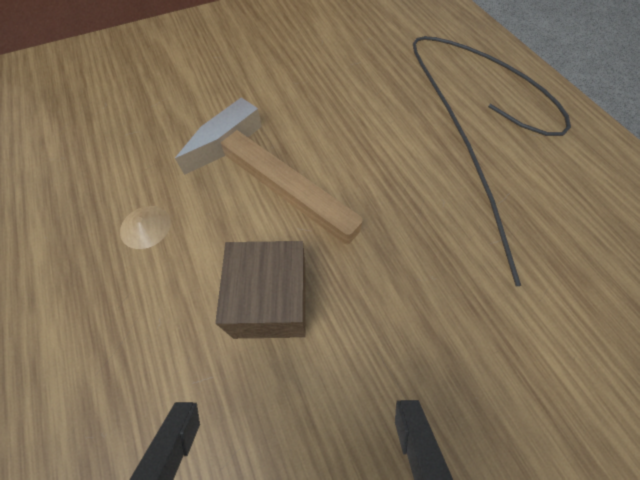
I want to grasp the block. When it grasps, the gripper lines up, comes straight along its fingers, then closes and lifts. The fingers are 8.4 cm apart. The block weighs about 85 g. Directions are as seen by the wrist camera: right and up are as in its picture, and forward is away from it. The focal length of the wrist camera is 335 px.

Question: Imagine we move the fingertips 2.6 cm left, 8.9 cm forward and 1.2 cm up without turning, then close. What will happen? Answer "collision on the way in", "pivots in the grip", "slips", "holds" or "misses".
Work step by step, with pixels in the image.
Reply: Open fingertips: [208, 329] and [329, 328]
Their height above the table: 1.8 cm
Way in: clear.
The fingers overlap it by 1.0 cm from their tips.
Width at the pads: 5.2 cm
Once gripped, the pads press on it head-on.
Weight: about 85 g
Center of mass: [266, 291]
The pads can hold that.
Answer: holds

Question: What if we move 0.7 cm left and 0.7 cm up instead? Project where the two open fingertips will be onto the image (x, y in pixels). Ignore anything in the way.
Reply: [183, 397] and [379, 395]

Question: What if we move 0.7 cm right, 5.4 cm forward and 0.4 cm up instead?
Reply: [244, 359] and [387, 358]
